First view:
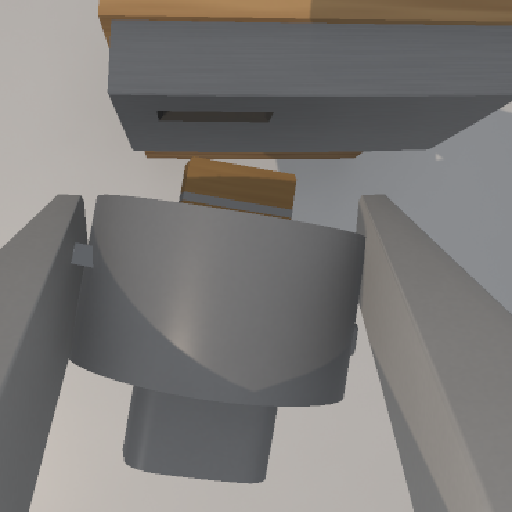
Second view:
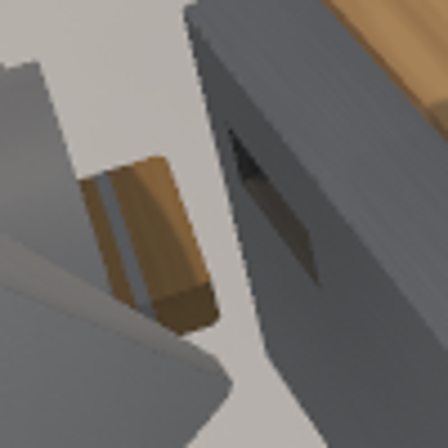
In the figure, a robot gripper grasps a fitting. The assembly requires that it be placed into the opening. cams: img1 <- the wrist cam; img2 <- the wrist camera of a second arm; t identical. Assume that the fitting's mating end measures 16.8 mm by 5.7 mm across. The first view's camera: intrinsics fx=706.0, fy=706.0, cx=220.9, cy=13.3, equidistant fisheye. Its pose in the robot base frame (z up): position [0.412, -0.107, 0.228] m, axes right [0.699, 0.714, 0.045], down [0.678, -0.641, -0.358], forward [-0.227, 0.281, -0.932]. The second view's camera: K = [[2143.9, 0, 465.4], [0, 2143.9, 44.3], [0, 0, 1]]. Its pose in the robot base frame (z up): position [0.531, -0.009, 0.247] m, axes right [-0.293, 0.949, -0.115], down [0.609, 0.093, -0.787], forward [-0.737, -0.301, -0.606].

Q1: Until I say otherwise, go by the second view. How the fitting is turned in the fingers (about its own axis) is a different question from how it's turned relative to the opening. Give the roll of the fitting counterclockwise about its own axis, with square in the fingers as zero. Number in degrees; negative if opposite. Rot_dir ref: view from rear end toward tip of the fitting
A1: -9

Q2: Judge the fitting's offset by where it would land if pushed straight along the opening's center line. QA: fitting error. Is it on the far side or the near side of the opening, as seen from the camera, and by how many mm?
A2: Near side, 5.7 mm

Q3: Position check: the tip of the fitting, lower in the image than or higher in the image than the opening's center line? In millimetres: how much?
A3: 0.5 mm higher

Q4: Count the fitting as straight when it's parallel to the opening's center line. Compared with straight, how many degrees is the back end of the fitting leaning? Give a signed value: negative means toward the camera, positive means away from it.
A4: +7°

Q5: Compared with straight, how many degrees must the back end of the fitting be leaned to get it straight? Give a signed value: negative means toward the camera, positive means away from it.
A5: -7°

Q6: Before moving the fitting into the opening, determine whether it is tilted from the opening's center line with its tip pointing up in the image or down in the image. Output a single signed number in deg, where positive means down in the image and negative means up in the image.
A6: +6

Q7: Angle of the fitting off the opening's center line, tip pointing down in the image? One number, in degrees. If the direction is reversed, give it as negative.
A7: +6

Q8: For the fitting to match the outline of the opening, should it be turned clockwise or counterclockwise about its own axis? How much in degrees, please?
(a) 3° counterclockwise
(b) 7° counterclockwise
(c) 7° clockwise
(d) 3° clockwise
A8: b

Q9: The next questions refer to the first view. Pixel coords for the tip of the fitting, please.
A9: (240, 167)

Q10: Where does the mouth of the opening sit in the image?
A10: (214, 116)

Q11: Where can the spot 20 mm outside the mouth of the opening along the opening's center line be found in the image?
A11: (214, 238)

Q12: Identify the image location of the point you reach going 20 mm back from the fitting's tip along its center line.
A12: (220, 294)

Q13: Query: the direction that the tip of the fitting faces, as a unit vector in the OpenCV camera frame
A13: [0.16, -0.92, 0.36]

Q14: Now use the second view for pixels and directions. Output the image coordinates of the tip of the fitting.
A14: (193, 235)

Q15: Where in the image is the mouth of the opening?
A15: (273, 206)

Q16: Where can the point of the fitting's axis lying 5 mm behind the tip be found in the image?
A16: (140, 252)

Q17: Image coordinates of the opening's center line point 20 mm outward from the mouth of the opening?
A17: (76, 292)

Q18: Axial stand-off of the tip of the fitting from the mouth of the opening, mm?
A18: 9.1 mm

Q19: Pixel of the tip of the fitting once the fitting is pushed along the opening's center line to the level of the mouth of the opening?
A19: (283, 196)

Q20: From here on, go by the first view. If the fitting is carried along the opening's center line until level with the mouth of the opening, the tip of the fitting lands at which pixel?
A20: (240, 111)
